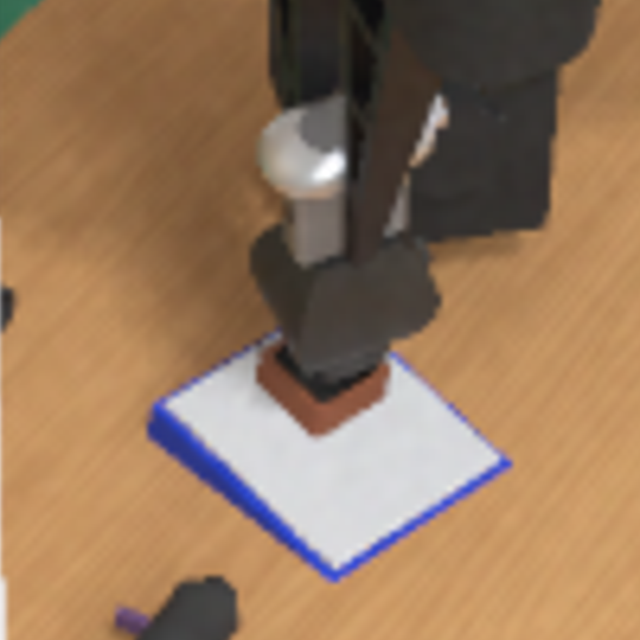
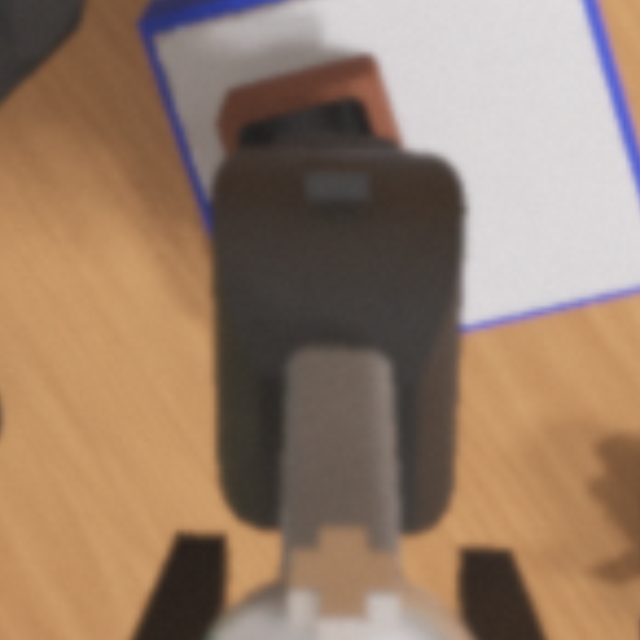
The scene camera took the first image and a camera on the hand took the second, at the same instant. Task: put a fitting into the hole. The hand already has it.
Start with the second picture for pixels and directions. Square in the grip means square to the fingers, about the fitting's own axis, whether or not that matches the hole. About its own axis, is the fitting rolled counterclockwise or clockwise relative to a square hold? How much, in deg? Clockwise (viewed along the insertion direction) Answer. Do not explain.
0°

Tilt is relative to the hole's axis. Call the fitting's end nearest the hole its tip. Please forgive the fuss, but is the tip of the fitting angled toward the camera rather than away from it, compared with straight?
Yes

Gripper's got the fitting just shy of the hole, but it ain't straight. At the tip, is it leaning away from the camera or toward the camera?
Toward

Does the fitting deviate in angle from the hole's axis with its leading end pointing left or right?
left

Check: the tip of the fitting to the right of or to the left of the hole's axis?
right

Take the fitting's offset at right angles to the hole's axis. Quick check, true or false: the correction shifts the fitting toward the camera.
False

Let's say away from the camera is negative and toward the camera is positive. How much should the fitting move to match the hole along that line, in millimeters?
-2 mm

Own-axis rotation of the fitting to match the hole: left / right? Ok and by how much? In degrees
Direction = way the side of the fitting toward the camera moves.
left, 18°

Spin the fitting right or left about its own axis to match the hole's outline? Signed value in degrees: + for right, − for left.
-18
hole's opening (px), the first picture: (325, 362)
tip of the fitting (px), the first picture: (342, 349)
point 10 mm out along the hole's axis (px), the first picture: (332, 328)
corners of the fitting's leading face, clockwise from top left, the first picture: (301, 336), (358, 315), (383, 362), (326, 384)
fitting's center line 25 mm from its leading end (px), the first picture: (344, 272)
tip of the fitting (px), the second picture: (335, 181)
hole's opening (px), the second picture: (316, 172)
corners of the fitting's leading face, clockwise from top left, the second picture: (280, 133), (391, 135), (389, 229), (280, 226)
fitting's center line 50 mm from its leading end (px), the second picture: (338, 586)
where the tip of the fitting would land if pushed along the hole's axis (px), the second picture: (337, 158)
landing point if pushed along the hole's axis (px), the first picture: (338, 369)

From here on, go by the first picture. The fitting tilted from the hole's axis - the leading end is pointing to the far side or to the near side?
far side

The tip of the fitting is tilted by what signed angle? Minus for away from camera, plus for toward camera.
-8°
